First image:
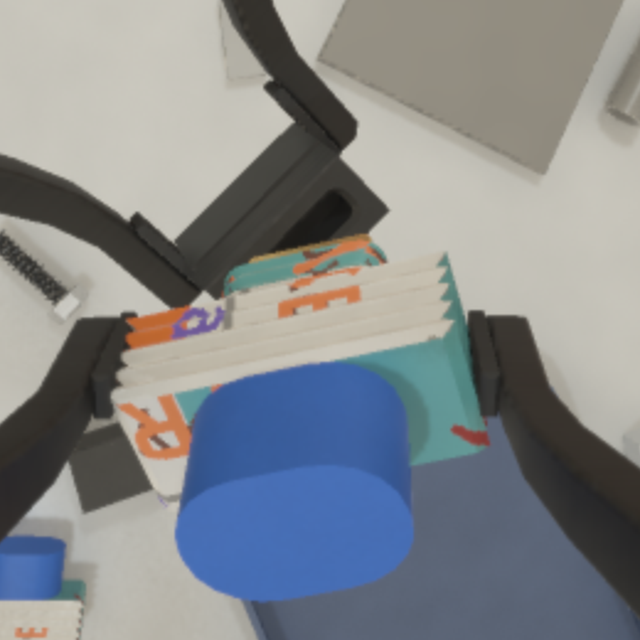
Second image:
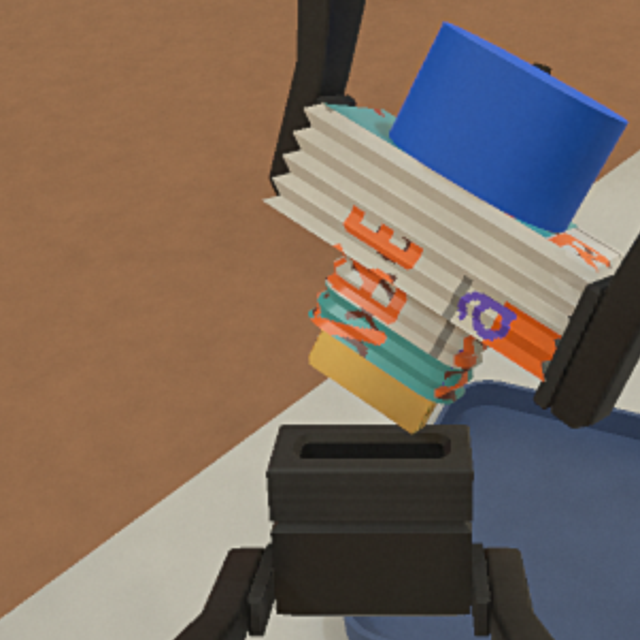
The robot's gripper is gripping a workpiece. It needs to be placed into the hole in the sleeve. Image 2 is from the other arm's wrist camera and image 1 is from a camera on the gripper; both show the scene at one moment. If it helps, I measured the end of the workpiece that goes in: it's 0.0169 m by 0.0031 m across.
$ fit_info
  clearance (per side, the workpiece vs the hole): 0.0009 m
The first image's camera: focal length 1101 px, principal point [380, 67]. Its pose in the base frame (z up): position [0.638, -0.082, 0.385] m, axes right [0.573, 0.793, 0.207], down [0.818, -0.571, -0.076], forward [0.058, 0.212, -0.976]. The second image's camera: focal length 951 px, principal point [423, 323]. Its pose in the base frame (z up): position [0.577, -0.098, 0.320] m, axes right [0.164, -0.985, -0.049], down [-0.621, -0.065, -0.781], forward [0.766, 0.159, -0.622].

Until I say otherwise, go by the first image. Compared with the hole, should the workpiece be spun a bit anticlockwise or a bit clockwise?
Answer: anticlockwise
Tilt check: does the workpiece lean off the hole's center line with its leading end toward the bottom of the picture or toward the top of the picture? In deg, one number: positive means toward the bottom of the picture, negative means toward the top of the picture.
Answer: -18
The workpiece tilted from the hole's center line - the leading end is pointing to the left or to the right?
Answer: Right
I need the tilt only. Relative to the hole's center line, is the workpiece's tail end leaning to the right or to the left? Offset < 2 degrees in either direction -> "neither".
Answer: Left
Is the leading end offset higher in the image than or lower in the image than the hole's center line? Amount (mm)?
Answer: Higher, 2.3 mm
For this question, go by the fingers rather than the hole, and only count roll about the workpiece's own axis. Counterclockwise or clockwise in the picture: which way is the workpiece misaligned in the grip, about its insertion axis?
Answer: counterclockwise
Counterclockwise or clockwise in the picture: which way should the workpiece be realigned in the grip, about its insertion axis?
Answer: clockwise
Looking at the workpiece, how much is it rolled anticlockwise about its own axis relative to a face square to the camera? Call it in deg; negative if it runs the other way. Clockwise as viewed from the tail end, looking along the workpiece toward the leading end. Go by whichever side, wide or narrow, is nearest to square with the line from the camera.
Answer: 19
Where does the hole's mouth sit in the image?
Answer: [300, 249]
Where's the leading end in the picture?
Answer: [311, 254]
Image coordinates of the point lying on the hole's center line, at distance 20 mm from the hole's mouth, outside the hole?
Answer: [348, 300]
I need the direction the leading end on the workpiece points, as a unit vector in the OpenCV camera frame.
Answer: [-0.02, -0.47, 0.88]
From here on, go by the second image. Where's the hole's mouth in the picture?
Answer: [372, 445]
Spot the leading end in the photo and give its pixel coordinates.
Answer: [363, 395]
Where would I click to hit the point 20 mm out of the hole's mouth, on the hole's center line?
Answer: [368, 302]
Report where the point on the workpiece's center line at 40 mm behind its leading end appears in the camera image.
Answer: [518, 105]
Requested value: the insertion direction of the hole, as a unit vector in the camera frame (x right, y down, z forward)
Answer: [0.00, 0.93, 0.38]
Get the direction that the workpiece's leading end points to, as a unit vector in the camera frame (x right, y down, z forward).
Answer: [-0.45, 0.83, 0.32]
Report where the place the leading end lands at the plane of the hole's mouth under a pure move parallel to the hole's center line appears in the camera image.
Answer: [365, 455]
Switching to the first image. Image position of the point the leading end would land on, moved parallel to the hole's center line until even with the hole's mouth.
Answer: [293, 234]
